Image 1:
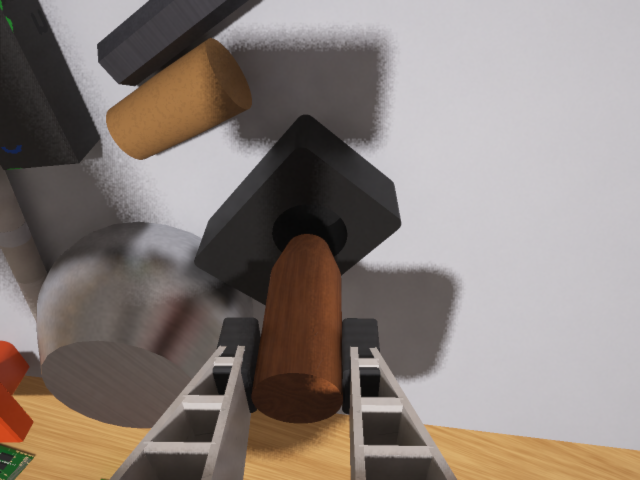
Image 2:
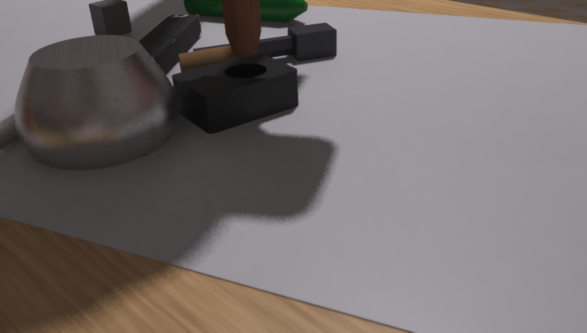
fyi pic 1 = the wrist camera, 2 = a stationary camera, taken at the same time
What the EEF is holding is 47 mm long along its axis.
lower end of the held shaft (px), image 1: (307, 250)
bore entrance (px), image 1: (309, 235)
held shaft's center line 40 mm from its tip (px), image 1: (299, 370)
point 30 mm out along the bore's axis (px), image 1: (304, 309)
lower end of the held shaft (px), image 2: (245, 53)
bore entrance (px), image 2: (245, 70)
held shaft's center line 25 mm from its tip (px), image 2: (241, 5)
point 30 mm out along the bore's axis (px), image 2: (240, 14)
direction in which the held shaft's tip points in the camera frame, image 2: [0.04, 0.87, 0.49]
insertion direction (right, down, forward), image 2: [0.04, 0.87, 0.49]
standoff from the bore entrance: 9.1 mm
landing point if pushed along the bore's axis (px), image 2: (246, 69)
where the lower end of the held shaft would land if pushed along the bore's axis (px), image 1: (309, 230)
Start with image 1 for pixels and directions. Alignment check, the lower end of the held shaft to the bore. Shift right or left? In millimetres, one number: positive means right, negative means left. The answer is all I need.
0.2
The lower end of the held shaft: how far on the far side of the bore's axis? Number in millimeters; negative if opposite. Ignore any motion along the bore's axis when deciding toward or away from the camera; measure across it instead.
-1.6
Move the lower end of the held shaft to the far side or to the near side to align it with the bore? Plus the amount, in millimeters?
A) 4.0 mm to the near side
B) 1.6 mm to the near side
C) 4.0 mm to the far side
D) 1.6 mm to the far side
D
